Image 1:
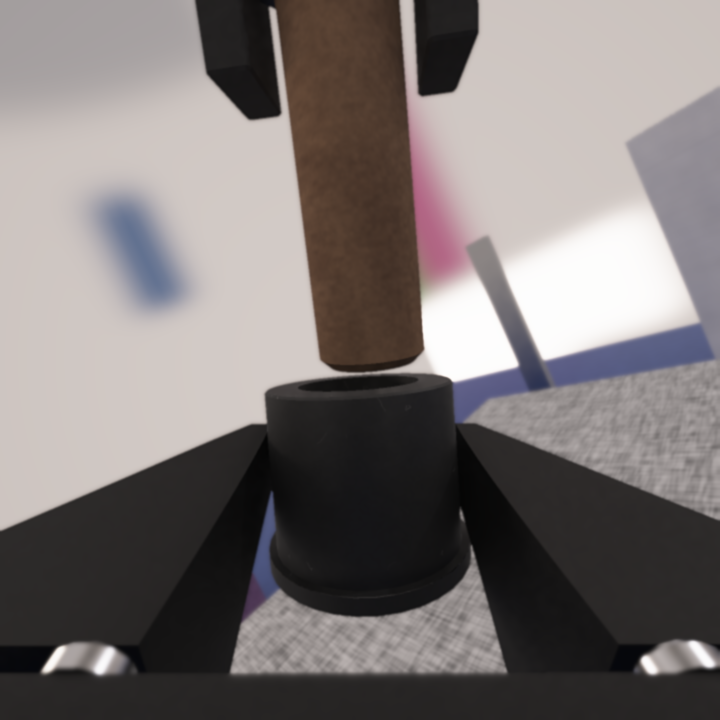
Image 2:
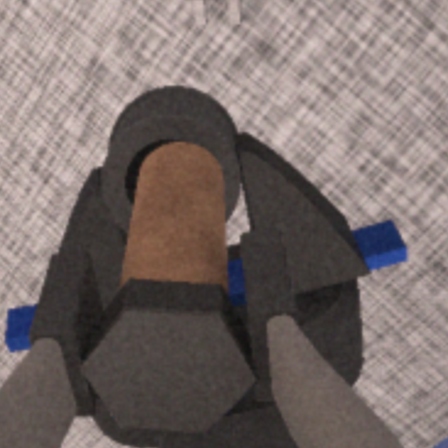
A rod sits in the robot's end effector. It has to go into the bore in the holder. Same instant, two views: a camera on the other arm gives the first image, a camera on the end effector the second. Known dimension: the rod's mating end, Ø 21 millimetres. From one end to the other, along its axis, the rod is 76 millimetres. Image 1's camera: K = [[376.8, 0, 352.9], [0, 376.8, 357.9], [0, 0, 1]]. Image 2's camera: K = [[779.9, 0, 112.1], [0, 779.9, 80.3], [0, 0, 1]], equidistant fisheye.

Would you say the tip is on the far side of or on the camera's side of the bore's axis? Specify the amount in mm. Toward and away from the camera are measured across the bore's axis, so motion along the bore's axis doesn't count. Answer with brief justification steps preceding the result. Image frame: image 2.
Image 2: tip at (181, 177), bore at (170, 183)
Image 1: tip at (372, 362), bore at (358, 382)
Let g be the gap along the axis, d the offset away from image 2's camera, and s the offset to the right in image 2
s ≈ 2.5 mm
In image 2 it looks -1.7 mm out along the axis: 0.3 g + 0.95 d - 0.02 s = -1.7
In image 1 it looks 3.8 mm out along the axis: 0.99 g - 0.11 d - 0.04 s = 3.8
Solving: g = 3.6 mm, d = -2.9 mm
So: 2.9 mm to the camera's side
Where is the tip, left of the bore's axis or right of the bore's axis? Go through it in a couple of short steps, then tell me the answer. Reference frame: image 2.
Tip at (181, 177), bore at (170, 183)
Gap along the axis ≈ 3.6 mm
Pushed straight in, it lands at (181, 173)
Its miss has a component of 9.6 px right
Scale that way ≈ 3.93 px/mm
Offset = 9.6 / 3.93 = 2.4 mm
So: right
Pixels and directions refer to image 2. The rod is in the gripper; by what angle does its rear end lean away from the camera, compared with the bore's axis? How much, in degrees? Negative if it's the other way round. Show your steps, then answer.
If it were straight, the rod would be seen about 17° from end-on
It's seen about 25° from end-on
Its rear end leans 25 - 17 = 8° away from the camera, so its tip points towards the camera
So: 8
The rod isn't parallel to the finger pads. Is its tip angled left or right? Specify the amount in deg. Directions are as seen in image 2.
1° right
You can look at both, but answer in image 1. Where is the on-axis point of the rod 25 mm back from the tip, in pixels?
(359, 233)
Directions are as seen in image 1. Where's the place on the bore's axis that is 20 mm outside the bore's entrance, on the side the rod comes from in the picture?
(350, 280)
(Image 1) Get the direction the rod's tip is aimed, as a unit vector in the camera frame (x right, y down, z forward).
[0.11, 0.98, 0.19]
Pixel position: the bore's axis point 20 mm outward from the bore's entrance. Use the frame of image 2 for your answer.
(167, 209)
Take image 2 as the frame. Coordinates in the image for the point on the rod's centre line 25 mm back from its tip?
(178, 226)
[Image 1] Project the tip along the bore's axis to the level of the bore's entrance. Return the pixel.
(373, 380)
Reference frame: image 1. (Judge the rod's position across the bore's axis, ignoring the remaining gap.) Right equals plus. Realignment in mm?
-3.2 mm
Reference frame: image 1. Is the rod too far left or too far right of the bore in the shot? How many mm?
Right, 3.2 mm
